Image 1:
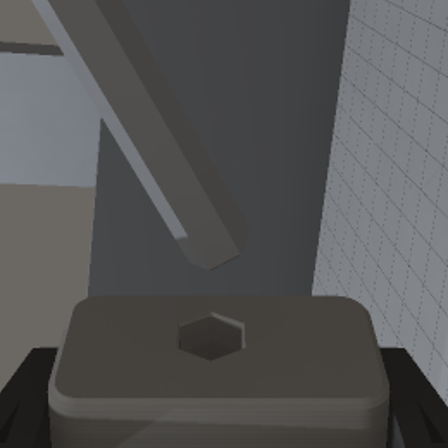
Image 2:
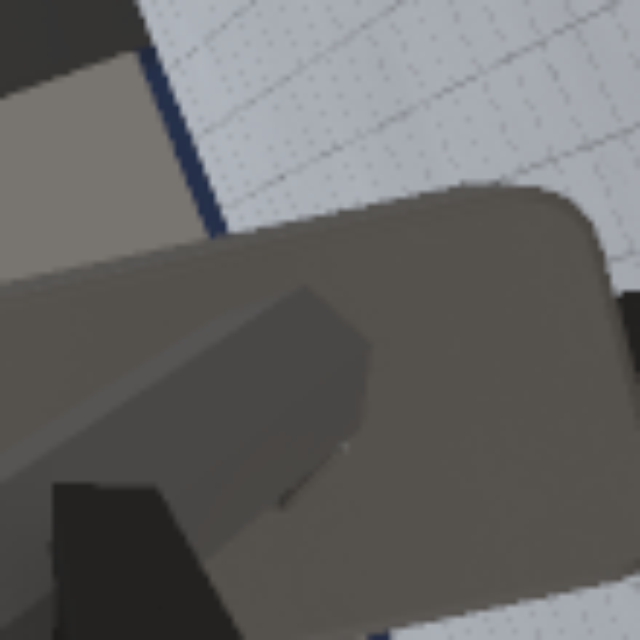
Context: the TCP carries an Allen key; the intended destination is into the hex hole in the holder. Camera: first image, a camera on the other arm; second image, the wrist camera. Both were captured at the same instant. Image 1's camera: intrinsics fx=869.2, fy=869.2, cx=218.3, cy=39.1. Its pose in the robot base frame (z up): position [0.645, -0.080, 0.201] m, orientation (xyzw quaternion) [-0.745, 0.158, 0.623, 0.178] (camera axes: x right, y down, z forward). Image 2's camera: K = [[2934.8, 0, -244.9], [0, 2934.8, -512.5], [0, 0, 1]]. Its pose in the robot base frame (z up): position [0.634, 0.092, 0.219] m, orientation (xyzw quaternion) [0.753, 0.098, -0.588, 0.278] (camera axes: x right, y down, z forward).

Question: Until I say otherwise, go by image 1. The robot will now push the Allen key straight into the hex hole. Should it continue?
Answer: No. Tilt the Allen key's tail end 26.4° to the right and 3.0° further from the camera, pivoting on its leading end. Twist it 21.9° anticlockwise, as seen from its tail end. Shift the Allen key 2 mm to the left and 4 mm nearer to the camera. Then push it straight in.
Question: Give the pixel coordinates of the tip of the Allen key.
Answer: (222, 249)
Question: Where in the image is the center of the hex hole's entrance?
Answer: (210, 335)
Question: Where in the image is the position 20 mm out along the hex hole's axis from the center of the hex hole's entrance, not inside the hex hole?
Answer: (210, 209)
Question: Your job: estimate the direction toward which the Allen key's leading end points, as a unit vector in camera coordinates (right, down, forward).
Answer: [0.44, 0.84, 0.32]
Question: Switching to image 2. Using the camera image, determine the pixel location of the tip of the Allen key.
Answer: (298, 365)
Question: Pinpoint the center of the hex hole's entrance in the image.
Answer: (261, 421)
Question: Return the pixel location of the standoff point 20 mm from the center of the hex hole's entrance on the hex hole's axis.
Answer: (310, 456)
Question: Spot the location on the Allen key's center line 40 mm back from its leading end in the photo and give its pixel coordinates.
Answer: (51, 546)
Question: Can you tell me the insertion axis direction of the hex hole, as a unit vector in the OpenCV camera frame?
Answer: [0.03, 0.21, 0.98]
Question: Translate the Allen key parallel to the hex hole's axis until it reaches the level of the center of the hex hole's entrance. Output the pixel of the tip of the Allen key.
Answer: (270, 351)
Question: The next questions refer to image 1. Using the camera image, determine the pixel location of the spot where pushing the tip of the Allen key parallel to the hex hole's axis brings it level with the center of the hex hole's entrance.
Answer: (221, 318)
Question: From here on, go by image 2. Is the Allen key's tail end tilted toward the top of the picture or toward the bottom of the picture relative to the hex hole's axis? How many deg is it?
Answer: Down, 7.9°
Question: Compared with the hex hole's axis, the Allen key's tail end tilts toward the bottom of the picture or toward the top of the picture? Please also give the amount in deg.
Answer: Down, 7.9°
